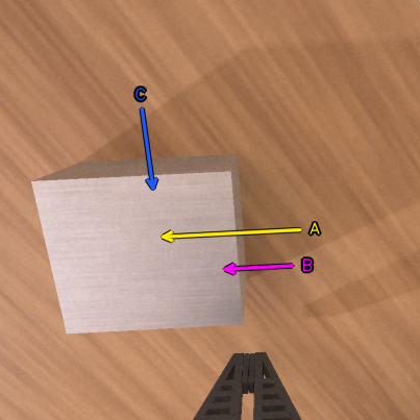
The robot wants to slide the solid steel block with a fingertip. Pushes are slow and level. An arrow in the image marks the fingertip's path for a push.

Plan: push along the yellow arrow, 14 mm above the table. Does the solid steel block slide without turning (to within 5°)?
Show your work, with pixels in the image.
The push goes from [300, 229] to [163, 236].
In the image, it goes mostly left.
The center of mass is at [157, 238].
The push's line passes through the center of mass.
Pushing left, through the center of mass, slides it with almost no turn.
Answer: Yes
